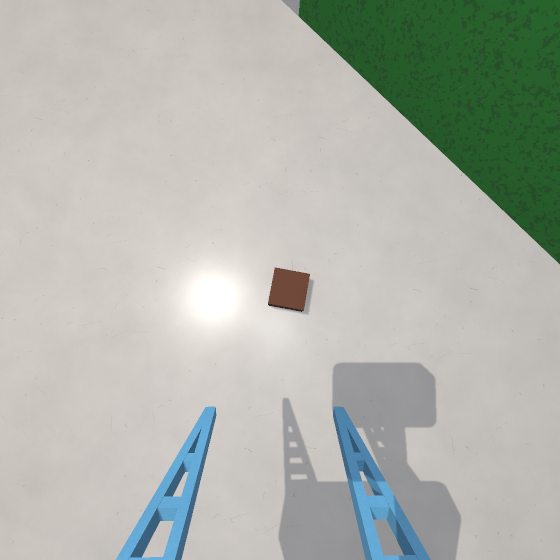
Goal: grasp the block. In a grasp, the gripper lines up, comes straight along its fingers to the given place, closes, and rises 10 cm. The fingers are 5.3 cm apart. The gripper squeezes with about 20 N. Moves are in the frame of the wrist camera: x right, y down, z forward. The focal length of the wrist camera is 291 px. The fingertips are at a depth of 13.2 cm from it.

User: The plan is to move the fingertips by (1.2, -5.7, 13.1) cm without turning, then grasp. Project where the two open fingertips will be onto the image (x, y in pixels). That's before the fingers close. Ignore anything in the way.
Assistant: (260, 282) and (319, 283)

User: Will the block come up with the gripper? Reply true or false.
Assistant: false

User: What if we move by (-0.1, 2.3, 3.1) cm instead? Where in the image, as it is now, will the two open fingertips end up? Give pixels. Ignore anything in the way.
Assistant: (227, 427) and (322, 426)

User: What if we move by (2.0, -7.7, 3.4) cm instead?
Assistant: (264, 248) and (357, 249)
